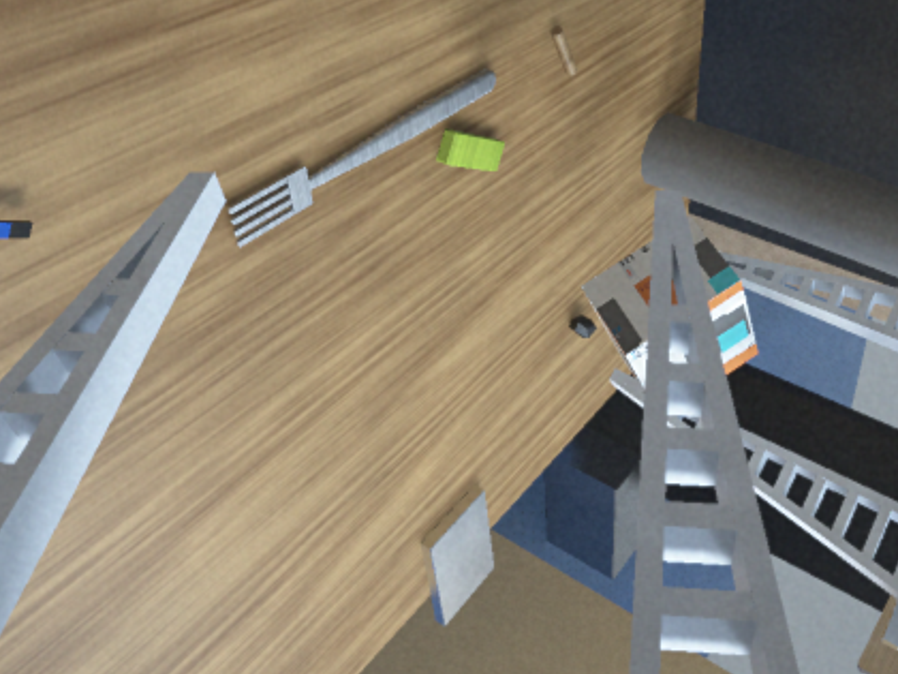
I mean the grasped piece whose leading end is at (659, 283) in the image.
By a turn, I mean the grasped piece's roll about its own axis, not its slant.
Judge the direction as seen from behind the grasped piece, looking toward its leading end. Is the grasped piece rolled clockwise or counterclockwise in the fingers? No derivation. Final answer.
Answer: Counterclockwise

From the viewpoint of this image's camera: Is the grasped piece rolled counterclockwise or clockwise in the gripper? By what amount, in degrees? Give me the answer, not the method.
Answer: Clockwise, 30°

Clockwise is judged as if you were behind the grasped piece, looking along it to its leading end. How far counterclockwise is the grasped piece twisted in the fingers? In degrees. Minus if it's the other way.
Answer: 30

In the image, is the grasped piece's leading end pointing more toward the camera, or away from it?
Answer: Toward

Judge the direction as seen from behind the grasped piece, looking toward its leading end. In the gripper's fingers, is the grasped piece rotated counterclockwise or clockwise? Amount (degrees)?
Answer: Counterclockwise, 30°
